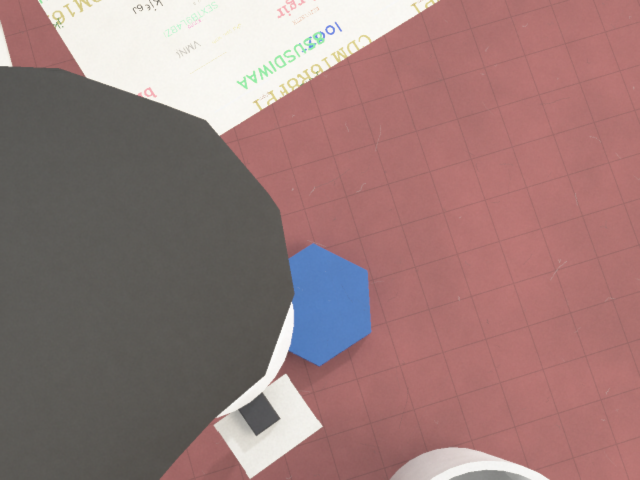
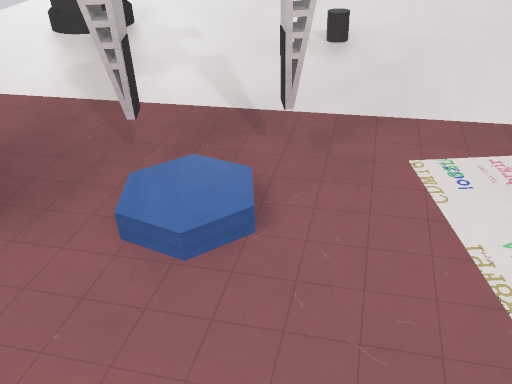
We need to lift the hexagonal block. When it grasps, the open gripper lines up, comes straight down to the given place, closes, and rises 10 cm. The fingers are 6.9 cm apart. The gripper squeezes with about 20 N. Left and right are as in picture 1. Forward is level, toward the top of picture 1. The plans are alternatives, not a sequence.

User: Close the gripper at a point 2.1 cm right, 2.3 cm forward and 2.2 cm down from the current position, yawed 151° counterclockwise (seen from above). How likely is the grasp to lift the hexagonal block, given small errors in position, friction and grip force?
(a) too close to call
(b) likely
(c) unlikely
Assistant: a

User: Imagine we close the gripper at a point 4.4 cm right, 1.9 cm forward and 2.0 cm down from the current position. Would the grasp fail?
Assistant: No

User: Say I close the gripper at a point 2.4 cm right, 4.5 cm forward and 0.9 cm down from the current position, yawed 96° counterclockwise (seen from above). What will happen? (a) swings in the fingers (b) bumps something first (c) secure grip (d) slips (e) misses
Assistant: e

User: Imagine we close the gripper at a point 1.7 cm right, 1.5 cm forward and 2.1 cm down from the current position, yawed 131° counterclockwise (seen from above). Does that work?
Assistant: No.

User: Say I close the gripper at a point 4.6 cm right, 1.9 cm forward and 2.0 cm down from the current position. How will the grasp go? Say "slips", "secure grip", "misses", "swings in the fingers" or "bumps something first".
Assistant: secure grip
